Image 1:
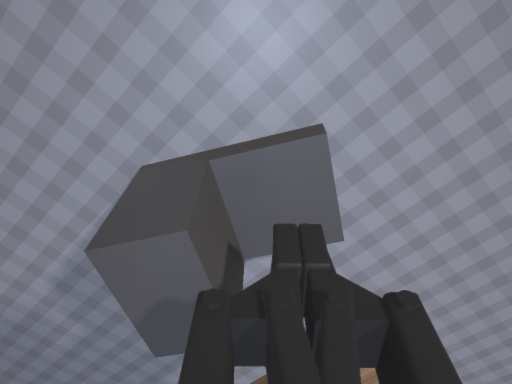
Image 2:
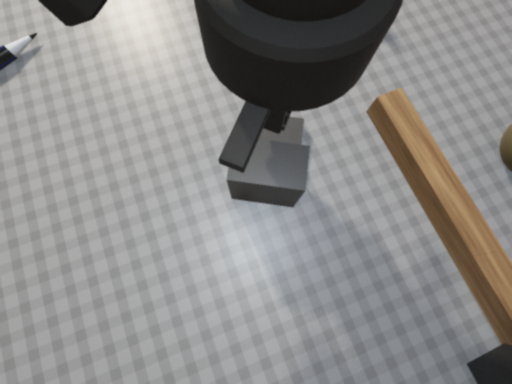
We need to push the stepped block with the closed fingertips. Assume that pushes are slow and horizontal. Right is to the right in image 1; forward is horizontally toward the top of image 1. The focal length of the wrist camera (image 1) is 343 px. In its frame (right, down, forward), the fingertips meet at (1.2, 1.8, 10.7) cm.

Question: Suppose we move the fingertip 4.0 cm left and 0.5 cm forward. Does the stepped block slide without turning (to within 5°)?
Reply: No

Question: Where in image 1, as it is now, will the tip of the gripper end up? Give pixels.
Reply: (165, 236)

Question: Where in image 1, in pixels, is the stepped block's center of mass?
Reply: (207, 235)

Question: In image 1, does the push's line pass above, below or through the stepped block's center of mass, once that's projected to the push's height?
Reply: Above it
